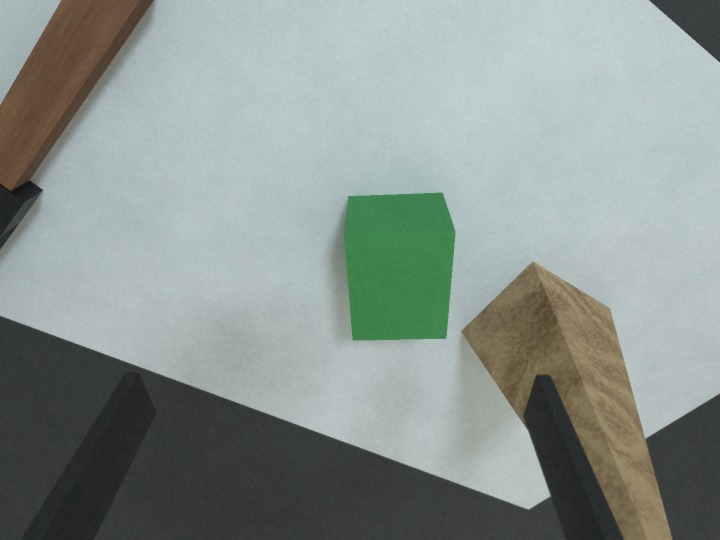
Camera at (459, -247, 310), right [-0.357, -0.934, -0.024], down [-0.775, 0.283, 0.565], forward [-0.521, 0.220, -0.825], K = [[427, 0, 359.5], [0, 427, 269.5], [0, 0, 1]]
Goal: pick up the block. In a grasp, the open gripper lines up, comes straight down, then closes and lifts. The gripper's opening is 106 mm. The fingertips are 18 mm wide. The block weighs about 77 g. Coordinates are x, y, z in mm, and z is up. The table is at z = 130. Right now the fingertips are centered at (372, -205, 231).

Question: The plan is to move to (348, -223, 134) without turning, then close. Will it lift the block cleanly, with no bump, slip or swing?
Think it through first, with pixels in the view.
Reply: Open fingertips: (294, 256) and (513, 256)
Their height above the table: 4 mm
Way in: clear.
The fingers overlap it by 32 mm from their tips.
Width at the pads: 42 mm
Once gripped, the pads press on it head-on.
Weight: about 77 g
Center of mass: (397, 267), 3 mm horizontally from the middle of where it's gripped
The pads can hold that.
Answer: Yes.

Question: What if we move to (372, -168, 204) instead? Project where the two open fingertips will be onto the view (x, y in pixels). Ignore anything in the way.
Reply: (94, 354) and (395, 356)

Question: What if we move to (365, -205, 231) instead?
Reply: (165, 407) and (532, 410)

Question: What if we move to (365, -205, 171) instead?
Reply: (223, 285) and (486, 285)

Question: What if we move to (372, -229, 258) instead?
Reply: (186, 467) and (684, 474)
